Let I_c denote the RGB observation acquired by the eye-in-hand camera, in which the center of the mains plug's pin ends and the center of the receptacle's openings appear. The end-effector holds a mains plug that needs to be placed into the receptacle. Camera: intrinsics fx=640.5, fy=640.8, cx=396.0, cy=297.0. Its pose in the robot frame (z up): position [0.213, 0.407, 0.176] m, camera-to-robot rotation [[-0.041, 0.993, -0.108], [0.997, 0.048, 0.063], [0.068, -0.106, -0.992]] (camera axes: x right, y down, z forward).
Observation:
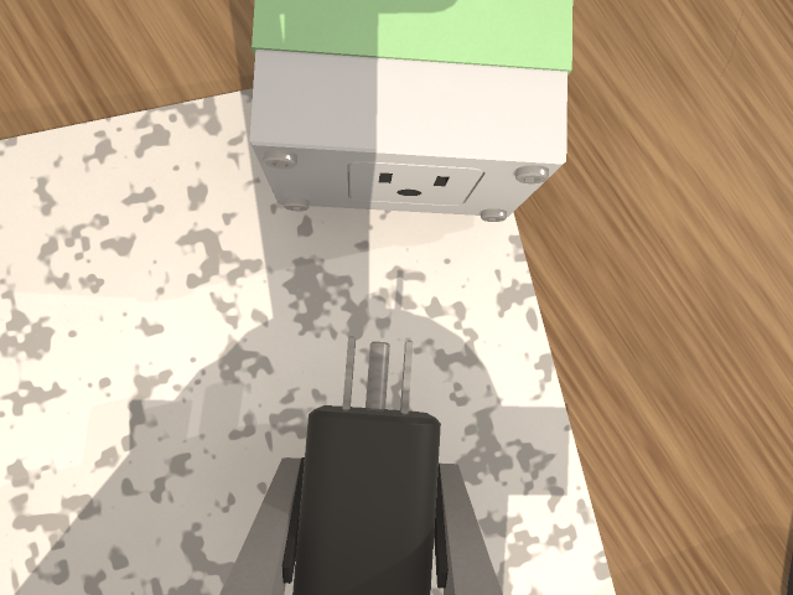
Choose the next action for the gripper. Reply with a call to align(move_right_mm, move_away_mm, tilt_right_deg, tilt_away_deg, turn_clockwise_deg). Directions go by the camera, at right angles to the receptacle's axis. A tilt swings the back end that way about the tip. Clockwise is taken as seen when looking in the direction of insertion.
align(5.7, -2.0, 2, 2, 2)
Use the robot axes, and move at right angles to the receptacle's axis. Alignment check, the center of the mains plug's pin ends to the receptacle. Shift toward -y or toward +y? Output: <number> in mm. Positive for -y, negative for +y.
-5.6
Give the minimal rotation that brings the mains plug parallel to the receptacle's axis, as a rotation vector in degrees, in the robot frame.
[0, 2, 2]
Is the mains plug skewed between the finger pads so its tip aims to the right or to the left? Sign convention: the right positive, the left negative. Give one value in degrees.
2
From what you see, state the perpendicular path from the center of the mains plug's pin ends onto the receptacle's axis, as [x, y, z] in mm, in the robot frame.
[0.0, 5.6, 2.4]
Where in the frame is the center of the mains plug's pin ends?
[380, 340]
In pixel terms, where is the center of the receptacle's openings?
[411, 186]
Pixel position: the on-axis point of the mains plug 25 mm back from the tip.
[372, 451]
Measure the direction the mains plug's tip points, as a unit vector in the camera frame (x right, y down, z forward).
[0.07, -0.99, 0.14]
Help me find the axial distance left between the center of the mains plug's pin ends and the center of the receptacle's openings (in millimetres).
36.3
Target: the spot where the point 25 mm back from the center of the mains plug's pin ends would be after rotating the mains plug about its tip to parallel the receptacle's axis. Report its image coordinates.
[375, 450]
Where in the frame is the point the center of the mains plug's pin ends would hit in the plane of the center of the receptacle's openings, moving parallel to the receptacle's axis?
[387, 187]
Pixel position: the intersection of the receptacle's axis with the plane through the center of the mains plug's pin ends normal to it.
[405, 341]
